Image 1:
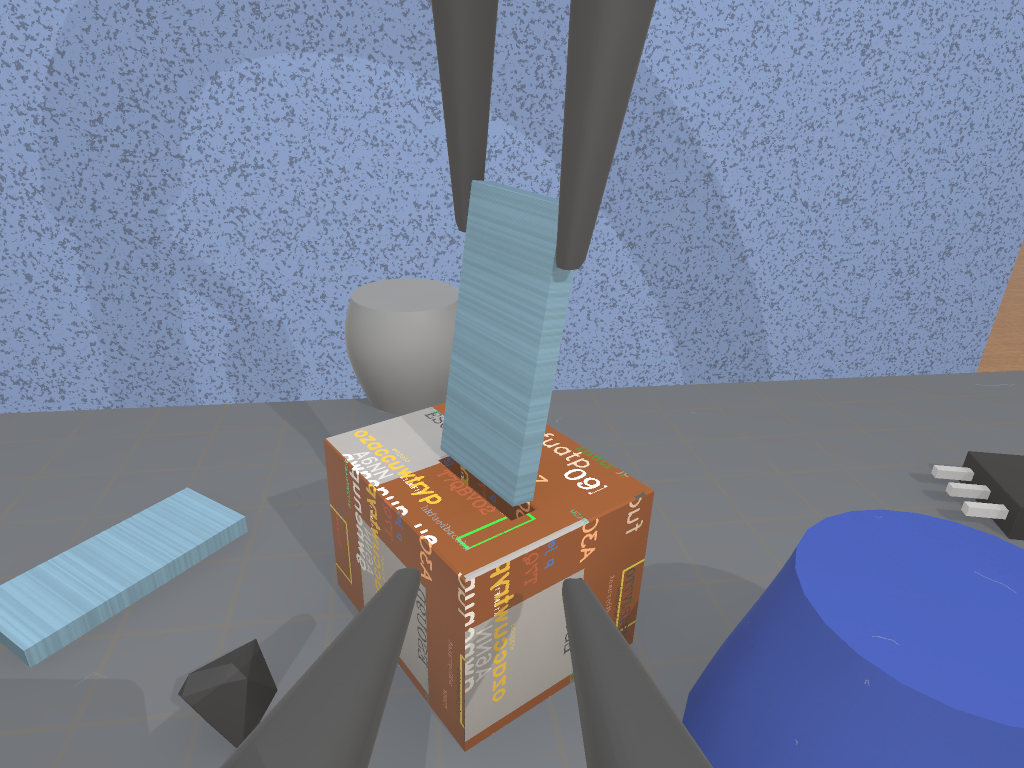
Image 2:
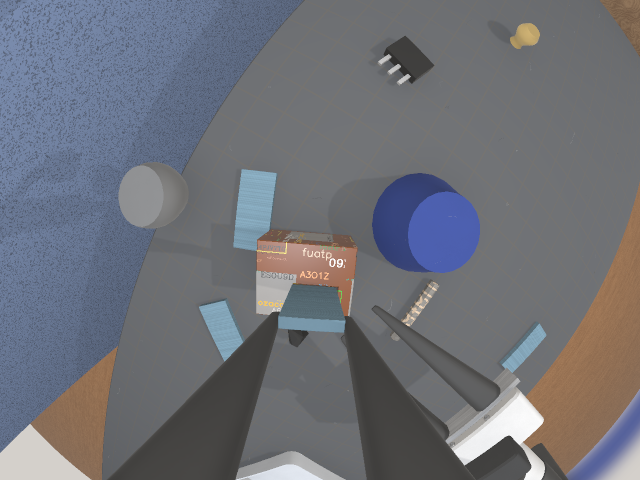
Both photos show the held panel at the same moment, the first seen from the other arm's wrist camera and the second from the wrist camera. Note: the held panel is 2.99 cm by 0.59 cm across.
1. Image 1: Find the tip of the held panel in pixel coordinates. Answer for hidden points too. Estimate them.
(483, 474)
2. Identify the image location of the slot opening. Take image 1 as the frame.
(484, 482)
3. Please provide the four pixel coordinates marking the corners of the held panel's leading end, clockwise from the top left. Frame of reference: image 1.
(440, 449), (459, 445), (532, 501), (512, 507)
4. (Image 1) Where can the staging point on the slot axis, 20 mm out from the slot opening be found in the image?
(485, 408)
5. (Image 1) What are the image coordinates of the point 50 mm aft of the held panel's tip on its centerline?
(513, 271)
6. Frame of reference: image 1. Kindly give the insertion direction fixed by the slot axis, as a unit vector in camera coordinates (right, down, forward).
[-0.03, 0.90, 0.43]
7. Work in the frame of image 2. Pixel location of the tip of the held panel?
(313, 290)
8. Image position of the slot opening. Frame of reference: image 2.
(315, 290)
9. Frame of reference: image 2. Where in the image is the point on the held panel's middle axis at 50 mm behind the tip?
(312, 313)
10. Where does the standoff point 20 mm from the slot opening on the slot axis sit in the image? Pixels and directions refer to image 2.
(314, 301)
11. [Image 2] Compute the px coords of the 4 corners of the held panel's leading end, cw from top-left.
(292, 284), (335, 287), (335, 295), (291, 292)
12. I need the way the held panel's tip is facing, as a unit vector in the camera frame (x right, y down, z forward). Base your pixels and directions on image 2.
[-0.01, -0.05, 1.00]
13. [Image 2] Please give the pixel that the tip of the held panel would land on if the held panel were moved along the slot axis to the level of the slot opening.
(313, 289)
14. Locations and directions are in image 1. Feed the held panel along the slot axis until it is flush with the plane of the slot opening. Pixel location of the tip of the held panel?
(483, 479)
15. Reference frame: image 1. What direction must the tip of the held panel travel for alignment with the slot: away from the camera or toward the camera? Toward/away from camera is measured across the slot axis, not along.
toward
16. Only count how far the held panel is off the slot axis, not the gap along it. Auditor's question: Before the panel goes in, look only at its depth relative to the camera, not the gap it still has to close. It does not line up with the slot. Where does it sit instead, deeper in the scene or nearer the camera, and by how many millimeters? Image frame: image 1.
Deeper in the scene, 1.1 mm
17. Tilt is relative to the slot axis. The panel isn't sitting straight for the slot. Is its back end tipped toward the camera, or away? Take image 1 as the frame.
Away
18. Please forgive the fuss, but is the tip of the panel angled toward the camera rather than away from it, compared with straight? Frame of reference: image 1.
Yes
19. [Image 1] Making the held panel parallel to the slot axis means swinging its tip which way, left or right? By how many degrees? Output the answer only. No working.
right, 7°
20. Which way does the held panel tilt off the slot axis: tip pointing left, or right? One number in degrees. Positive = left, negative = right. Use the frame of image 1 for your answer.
7
